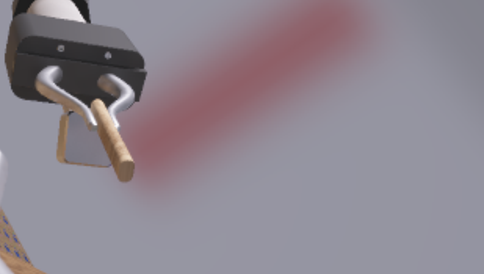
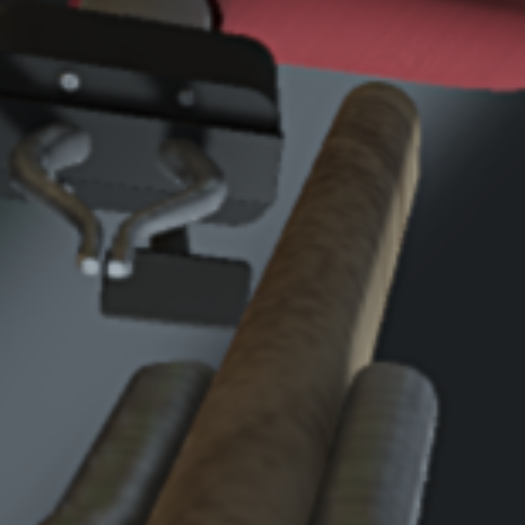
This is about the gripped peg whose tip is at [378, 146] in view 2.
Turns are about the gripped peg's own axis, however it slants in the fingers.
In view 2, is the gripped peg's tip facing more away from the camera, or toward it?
Away
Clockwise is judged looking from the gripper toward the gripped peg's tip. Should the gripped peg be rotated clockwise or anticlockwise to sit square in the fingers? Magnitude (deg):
5° anticlockwise
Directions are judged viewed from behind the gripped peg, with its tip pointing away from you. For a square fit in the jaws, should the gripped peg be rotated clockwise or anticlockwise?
Anticlockwise
